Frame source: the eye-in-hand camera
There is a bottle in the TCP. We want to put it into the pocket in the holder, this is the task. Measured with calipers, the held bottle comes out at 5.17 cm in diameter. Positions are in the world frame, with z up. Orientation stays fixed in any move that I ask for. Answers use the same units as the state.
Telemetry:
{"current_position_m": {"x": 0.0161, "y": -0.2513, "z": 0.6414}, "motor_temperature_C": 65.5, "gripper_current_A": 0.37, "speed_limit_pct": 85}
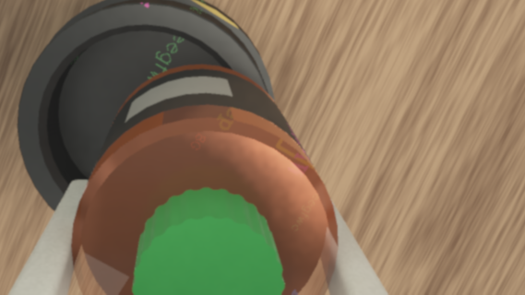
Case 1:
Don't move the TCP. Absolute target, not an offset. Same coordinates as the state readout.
{"x": 0.0161, "y": -0.2513, "z": 0.6414}
